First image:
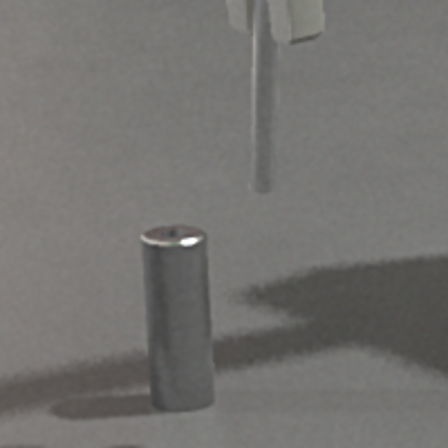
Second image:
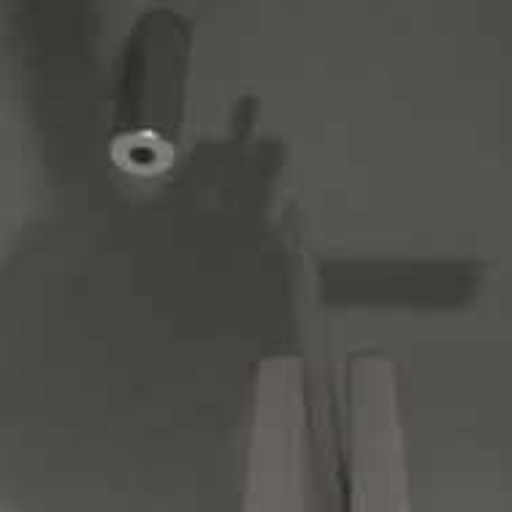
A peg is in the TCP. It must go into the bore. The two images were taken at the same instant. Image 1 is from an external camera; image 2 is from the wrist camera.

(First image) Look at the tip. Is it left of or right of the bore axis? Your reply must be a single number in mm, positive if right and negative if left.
14.5
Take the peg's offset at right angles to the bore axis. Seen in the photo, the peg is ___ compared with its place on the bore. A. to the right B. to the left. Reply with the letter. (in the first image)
A
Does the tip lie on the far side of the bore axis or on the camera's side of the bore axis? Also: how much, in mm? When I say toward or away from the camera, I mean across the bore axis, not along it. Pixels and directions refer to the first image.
camera's side, 19.0 mm
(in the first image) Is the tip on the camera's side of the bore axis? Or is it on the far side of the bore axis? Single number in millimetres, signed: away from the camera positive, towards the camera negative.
-19.0
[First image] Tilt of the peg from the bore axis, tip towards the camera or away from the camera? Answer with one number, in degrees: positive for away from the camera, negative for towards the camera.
6
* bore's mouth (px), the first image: (173, 233)
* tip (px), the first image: (263, 188)
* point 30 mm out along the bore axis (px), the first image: (164, 53)
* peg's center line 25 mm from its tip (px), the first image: (266, 35)
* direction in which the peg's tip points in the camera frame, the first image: [0.00, 0.96, 0.28]
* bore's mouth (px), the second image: (142, 155)
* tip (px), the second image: (294, 207)
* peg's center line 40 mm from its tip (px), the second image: (329, 473)
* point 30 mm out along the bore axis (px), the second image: (119, 325)
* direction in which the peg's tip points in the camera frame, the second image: [-0.12, -0.92, 0.36]
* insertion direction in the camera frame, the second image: [0.00, -0.93, 0.37]
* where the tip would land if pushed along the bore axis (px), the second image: (296, 145)
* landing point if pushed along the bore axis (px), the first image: (266, 262)
